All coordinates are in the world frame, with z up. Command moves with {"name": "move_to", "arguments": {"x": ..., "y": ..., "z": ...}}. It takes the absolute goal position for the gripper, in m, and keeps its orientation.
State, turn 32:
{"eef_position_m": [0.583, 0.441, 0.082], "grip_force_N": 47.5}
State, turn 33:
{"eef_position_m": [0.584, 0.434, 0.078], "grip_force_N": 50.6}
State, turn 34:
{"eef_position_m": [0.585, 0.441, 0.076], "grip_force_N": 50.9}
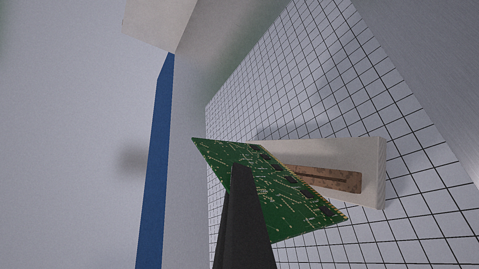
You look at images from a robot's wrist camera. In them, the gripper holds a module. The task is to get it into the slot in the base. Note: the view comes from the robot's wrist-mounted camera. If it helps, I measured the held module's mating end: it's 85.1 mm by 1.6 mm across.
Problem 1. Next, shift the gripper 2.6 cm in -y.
{"name": "move_to", "arguments": {"x": 0.585, "y": 0.415, "z": 0.076}}
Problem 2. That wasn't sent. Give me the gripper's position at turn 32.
[0.583, 0.441, 0.082]
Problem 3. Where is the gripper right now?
[0.585, 0.441, 0.076]
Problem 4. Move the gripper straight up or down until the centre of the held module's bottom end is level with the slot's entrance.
{"name": "move_to", "arguments": {"x": 0.585, "y": 0.441, "z": 0.067}}
